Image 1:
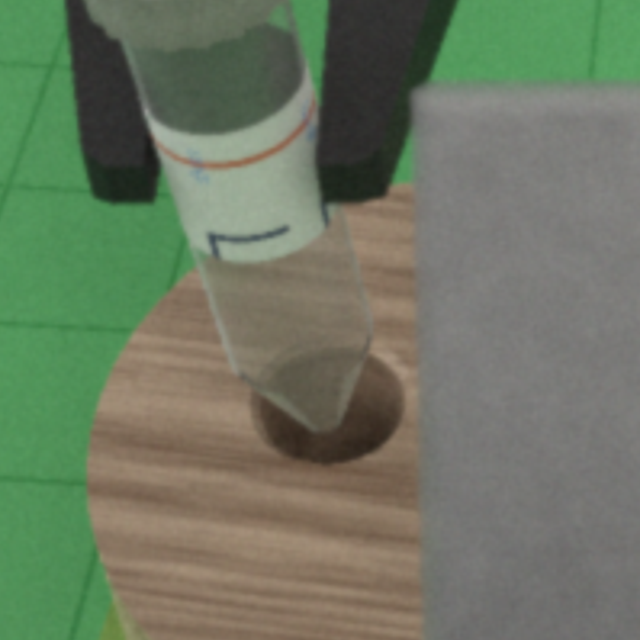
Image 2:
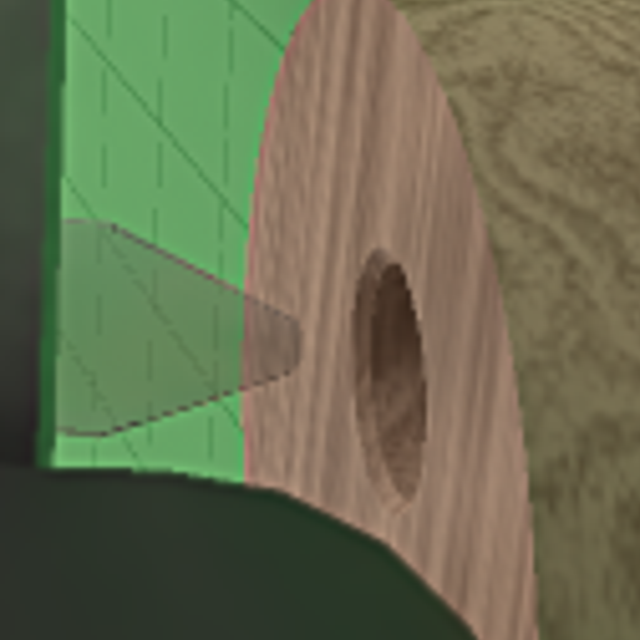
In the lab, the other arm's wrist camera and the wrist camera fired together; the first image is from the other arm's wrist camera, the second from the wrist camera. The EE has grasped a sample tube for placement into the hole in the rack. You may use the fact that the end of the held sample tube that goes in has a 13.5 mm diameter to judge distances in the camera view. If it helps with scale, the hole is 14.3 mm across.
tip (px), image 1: (324, 419)
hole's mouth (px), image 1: (332, 398)
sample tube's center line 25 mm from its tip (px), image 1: (271, 241)
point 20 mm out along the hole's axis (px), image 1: (311, 269)
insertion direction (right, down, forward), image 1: [0.00, 0.62, 0.78]
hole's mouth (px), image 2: (387, 380)
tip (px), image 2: (294, 345)
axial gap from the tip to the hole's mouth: 4.3 mm
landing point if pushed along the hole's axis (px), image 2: (362, 346)
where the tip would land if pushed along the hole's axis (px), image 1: (328, 445)
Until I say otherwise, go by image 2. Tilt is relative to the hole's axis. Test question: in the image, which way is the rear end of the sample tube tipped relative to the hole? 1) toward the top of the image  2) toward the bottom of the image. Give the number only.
1
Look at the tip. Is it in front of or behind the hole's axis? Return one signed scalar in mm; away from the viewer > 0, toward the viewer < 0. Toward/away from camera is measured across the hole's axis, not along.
5.1
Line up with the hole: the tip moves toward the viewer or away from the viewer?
toward
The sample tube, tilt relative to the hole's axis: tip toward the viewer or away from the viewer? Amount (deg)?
4.3 degrees away
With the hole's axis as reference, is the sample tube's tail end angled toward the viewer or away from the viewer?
toward
